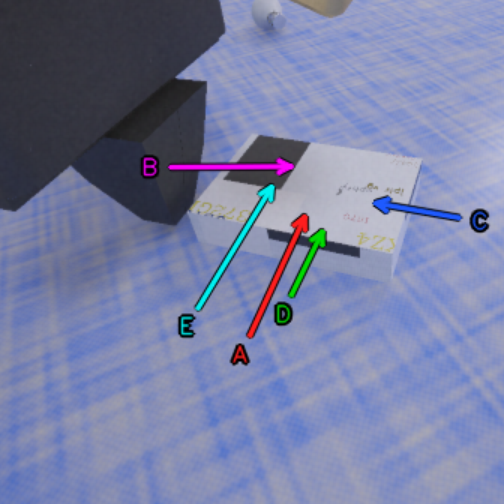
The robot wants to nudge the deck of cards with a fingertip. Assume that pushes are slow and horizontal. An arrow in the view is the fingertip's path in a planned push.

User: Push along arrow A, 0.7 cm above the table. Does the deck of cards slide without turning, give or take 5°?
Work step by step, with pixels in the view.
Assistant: The push goes from (249, 335) to (304, 216).
In the view, it goes mostly up.
The center of mass is at (312, 199).
The push's line passes through the center of mass.
Pushing up, through the center of mass, slides it with almost no turn.
Answer: Yes
